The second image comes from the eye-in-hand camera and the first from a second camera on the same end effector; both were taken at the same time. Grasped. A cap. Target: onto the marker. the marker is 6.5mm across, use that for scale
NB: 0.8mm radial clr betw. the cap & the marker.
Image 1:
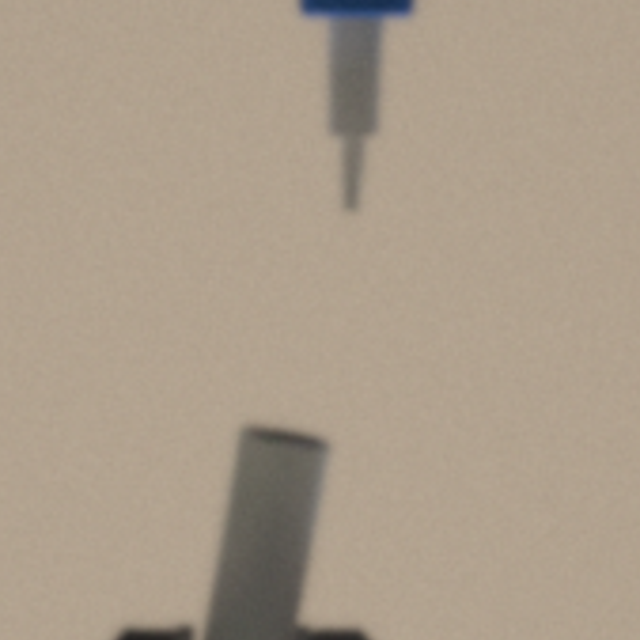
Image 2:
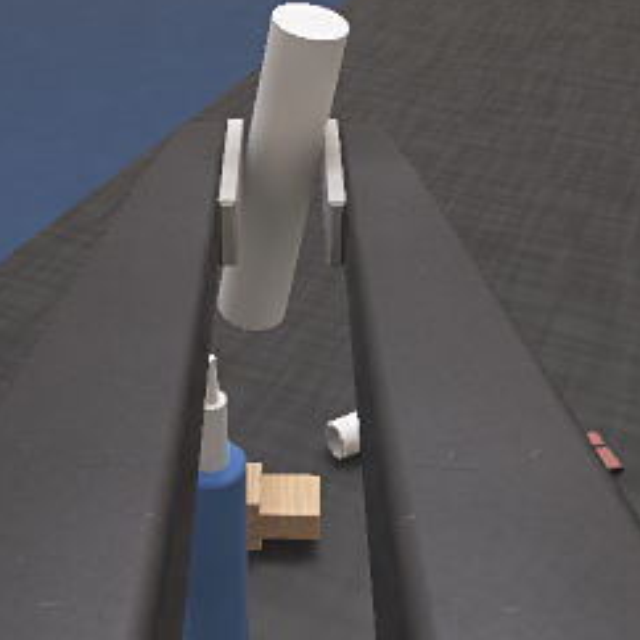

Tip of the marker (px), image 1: (350, 210)
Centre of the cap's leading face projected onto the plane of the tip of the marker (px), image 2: (251, 430)
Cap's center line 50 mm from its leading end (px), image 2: (310, 23)
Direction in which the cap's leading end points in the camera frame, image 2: [-0.17, 0.88, 0.44]
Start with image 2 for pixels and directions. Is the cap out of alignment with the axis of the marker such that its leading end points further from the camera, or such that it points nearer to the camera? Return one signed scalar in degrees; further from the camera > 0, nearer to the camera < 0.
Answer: 8
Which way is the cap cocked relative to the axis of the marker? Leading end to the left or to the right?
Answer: Left
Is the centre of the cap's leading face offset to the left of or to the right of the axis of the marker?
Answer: Right
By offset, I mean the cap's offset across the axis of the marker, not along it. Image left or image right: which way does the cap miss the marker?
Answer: Image right
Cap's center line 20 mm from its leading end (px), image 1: (255, 604)
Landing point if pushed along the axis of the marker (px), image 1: (289, 232)
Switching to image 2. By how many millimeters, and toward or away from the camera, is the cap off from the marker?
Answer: 20.2 mm toward the camera.
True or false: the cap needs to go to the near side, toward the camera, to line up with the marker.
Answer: False
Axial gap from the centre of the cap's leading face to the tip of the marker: 22.8 mm
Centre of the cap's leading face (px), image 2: (251, 307)
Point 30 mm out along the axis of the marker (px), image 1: (343, 447)
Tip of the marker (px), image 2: (209, 357)
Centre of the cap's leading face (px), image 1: (285, 436)
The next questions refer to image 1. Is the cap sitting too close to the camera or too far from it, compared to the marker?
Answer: Too close
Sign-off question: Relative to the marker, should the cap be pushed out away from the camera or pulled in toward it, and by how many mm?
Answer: Out away from the camera, 20.2 mm
